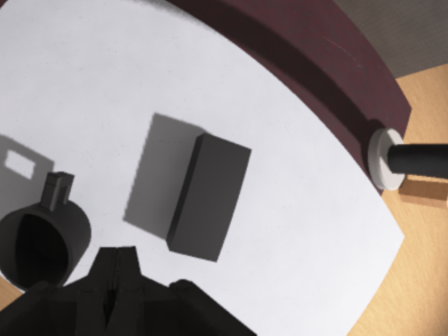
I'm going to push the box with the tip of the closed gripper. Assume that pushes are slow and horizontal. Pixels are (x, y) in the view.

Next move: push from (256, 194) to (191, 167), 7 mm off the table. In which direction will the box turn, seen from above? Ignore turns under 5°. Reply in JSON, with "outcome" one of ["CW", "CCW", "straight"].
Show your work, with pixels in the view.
In the view, it goes mostly left.
The center of mass is at (207, 197).
The push's line passes above the center of mass.
Pushing left, above the center of mass, turns it counterclockwise.
Answer: {"outcome": "CCW"}
